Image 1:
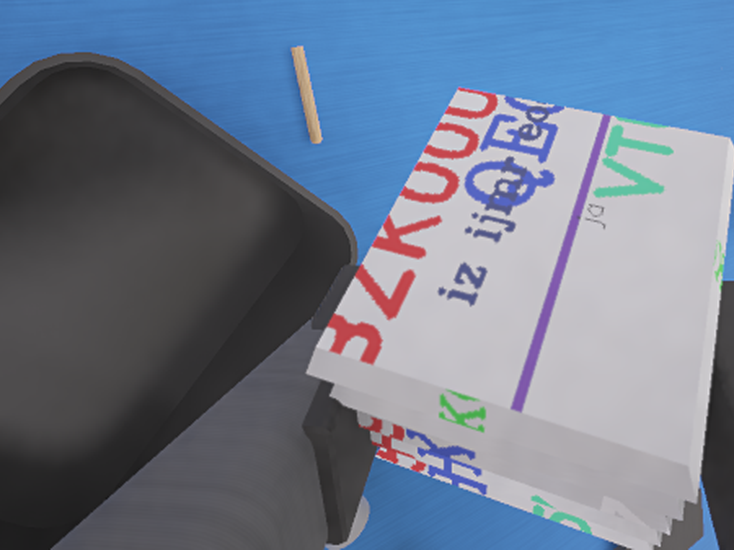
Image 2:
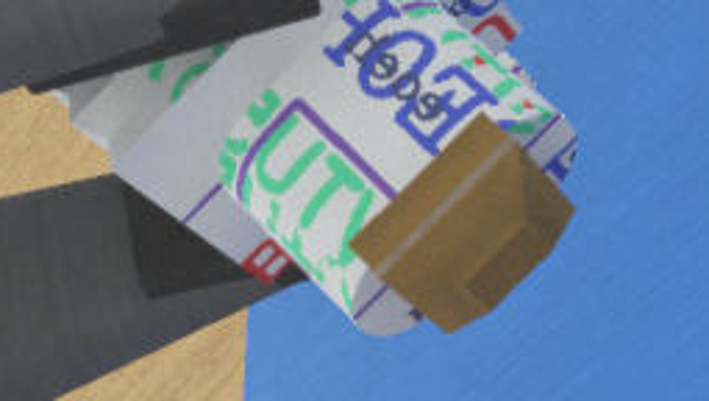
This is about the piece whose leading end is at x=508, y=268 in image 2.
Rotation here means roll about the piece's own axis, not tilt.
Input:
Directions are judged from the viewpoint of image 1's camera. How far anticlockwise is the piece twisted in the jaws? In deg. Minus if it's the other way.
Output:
-14.6
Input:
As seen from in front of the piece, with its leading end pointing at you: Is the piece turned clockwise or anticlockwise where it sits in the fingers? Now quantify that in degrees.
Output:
14.6 degrees anticlockwise
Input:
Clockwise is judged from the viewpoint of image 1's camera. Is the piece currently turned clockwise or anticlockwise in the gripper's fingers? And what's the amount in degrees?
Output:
14.6 degrees clockwise
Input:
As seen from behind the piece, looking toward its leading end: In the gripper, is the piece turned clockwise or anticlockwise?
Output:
Clockwise
